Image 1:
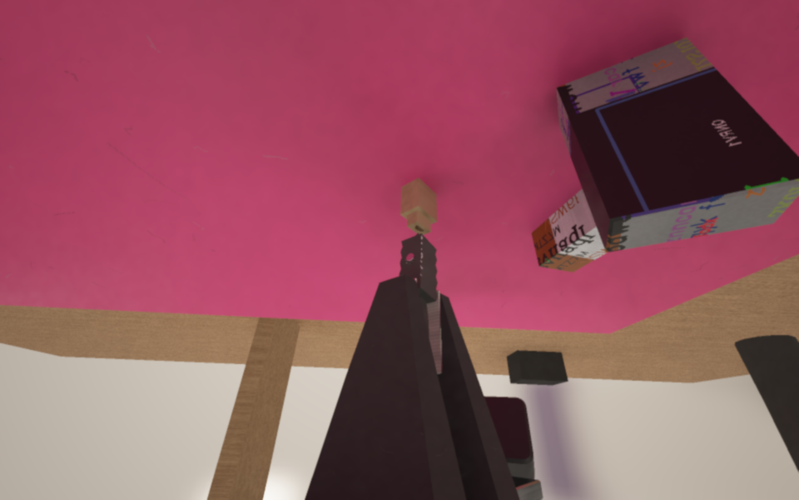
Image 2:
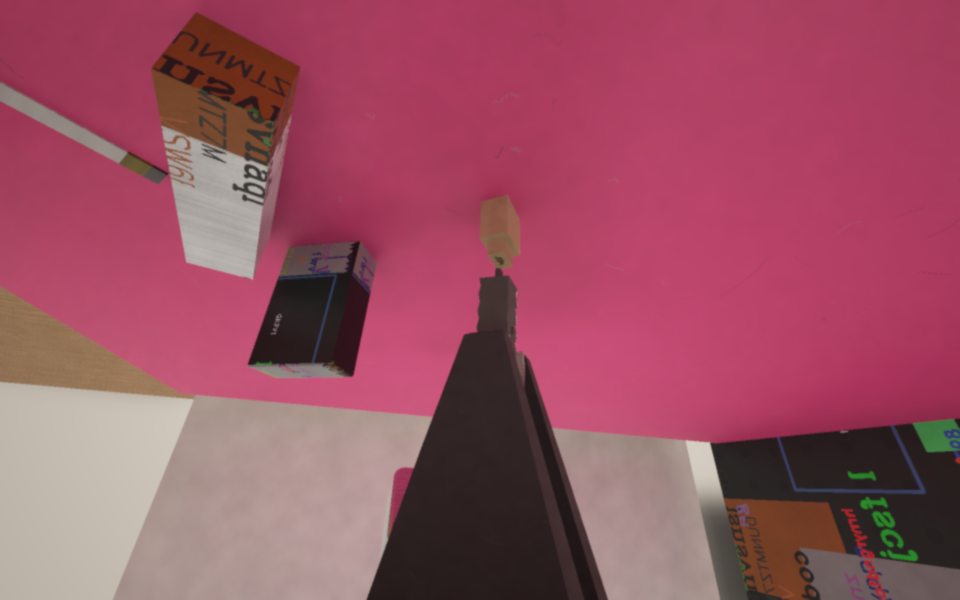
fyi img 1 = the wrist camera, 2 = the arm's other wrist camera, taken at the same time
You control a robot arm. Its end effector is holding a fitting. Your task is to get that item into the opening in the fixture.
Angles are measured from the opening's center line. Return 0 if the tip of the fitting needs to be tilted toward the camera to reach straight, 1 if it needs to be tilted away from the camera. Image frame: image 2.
1
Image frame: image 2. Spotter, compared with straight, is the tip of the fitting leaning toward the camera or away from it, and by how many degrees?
Toward the camera, 7°
